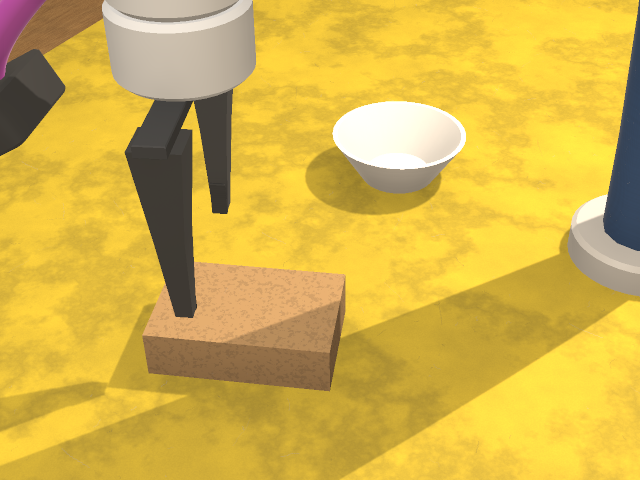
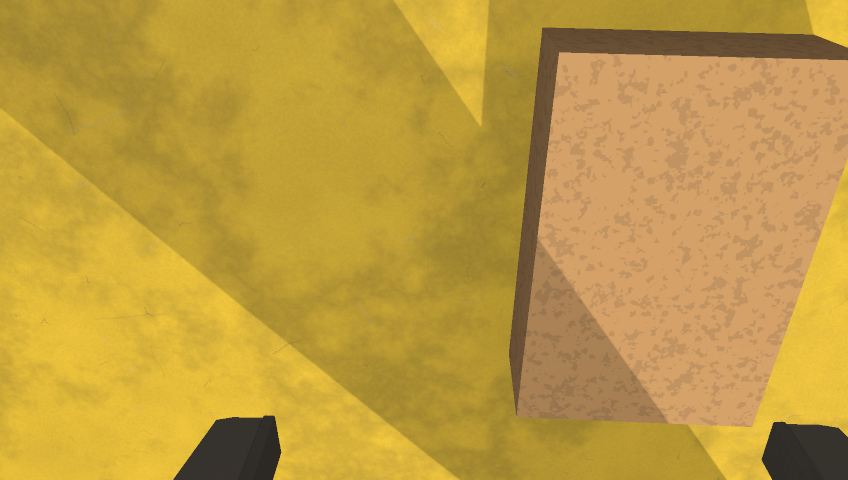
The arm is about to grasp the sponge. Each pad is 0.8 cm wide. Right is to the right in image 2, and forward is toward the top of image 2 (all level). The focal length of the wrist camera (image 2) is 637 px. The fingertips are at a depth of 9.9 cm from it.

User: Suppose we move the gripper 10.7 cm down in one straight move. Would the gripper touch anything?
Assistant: Yes

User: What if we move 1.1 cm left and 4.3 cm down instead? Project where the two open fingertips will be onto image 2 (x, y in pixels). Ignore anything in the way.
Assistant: [275, 283] and [623, 284]
